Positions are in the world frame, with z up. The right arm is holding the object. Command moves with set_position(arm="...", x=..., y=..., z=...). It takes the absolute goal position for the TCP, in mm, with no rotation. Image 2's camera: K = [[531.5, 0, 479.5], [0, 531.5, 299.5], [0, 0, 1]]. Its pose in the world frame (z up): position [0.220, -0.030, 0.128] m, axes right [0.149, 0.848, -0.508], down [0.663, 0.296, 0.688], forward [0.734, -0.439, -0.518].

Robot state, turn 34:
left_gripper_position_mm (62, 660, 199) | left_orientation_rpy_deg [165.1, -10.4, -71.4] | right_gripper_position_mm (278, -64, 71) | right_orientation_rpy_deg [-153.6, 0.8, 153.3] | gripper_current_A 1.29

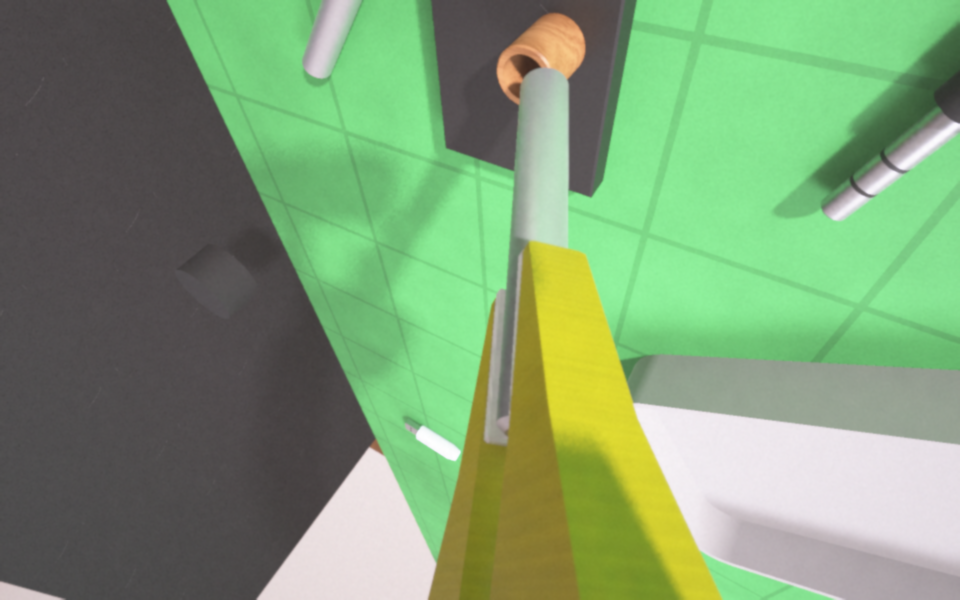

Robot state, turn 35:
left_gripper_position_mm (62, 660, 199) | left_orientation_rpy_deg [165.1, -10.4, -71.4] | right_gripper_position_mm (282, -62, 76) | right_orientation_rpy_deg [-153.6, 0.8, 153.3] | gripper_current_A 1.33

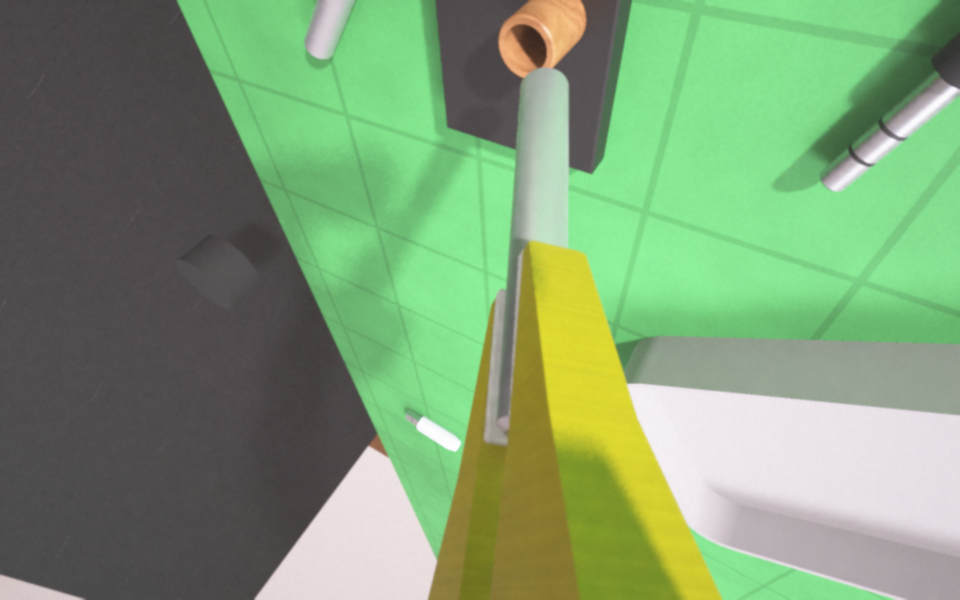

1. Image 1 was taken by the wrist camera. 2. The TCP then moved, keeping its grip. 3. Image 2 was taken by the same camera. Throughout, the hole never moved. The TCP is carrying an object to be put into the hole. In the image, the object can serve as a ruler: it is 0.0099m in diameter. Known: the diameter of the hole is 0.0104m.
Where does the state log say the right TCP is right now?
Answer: (282, -62, 76)
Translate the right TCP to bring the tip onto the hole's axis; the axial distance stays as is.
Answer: set_position(arm="right", x=278, y=-70, z=76)
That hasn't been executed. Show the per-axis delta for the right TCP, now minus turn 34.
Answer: (4, 2, 5)
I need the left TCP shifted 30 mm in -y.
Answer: set_position(arm="left", x=62, y=630, z=199)
